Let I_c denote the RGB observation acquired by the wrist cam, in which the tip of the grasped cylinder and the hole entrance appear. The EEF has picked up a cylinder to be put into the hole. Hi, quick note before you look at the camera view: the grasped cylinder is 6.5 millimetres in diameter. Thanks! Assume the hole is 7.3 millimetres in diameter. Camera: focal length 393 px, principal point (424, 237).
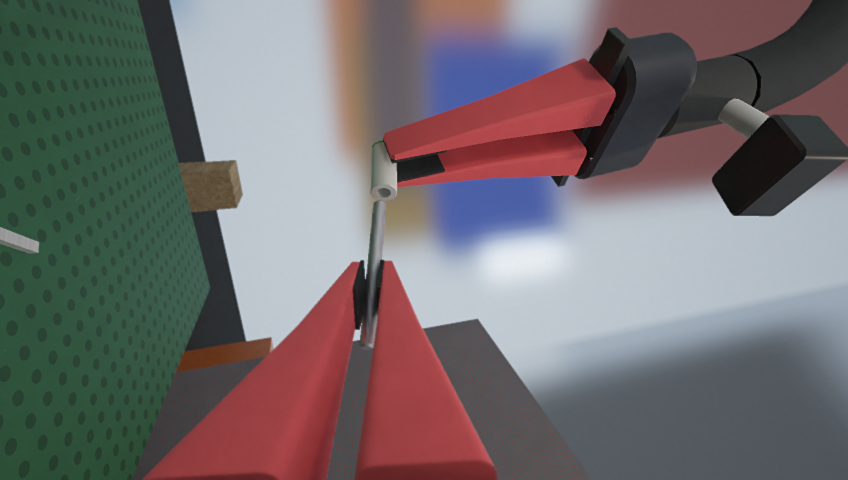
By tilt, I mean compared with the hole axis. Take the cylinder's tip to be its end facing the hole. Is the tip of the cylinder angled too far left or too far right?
Too far right
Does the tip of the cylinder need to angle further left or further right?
Further left
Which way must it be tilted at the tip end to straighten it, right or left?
left
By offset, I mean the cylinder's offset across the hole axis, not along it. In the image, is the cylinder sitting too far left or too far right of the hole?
Left
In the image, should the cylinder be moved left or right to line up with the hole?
Right
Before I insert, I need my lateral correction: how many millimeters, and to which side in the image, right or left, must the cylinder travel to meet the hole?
2 mm, right
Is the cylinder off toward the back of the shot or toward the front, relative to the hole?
Toward the back
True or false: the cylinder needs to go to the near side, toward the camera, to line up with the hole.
True
